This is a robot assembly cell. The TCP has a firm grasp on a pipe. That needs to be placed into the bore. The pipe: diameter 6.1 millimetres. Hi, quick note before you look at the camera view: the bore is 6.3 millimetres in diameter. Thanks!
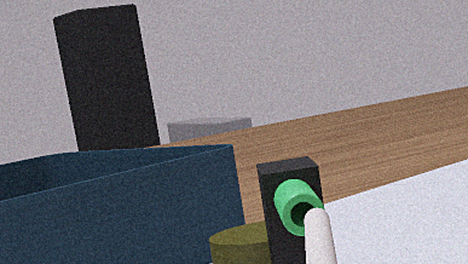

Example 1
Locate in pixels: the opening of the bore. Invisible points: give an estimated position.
x=303, y=214
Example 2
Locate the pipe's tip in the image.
x=317, y=220
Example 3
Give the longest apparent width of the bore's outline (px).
25
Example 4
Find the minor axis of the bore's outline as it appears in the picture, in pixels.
25
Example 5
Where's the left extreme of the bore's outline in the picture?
x=290, y=214
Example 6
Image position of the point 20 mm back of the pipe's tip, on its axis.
x=319, y=238
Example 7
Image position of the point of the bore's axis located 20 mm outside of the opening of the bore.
x=311, y=228
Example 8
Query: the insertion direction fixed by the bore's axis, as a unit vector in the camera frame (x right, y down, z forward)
[-0.12, -0.20, 0.97]
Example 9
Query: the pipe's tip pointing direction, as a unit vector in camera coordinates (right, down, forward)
[-0.03, -0.24, 0.97]
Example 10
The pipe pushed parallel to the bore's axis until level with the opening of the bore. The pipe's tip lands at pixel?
x=311, y=212
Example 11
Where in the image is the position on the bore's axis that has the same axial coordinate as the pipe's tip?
x=308, y=222
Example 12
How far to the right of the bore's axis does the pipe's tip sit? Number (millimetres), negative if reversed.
2.1
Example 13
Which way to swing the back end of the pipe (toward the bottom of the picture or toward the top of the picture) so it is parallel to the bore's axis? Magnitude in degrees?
1.9 degrees up
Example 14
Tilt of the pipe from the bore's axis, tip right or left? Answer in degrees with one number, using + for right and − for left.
5.1
